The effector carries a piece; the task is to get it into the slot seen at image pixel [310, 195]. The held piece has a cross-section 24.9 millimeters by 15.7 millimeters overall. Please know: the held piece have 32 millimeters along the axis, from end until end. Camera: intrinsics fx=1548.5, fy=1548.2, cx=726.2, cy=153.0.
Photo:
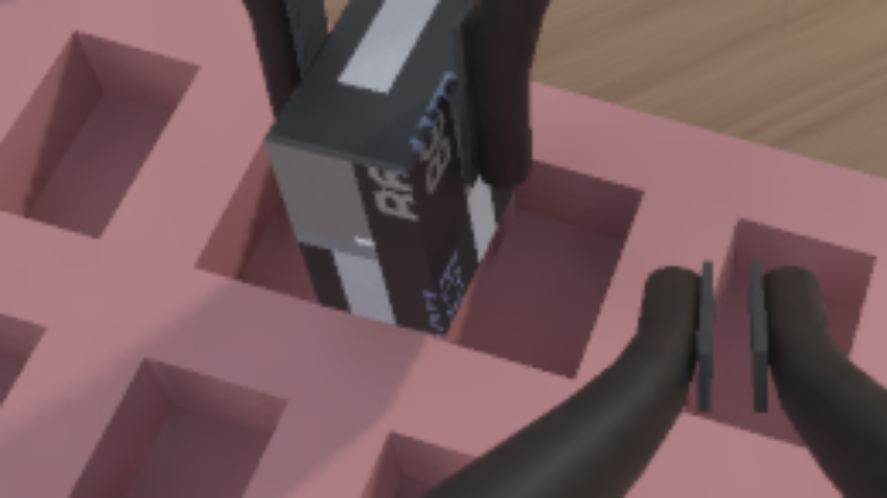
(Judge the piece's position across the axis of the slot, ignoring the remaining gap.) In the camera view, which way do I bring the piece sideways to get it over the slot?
To the left
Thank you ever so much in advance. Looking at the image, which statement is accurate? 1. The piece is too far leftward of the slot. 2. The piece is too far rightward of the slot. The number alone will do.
2
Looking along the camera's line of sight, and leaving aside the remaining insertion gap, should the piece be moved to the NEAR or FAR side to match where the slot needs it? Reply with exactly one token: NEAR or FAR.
FAR
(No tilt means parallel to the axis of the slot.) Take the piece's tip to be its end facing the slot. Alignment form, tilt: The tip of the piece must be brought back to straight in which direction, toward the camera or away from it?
The tip must be brought back 6.8° away from the camera.
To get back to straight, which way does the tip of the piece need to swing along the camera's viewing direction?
Away from the camera
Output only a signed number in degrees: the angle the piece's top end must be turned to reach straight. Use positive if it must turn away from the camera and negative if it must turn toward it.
-6.8
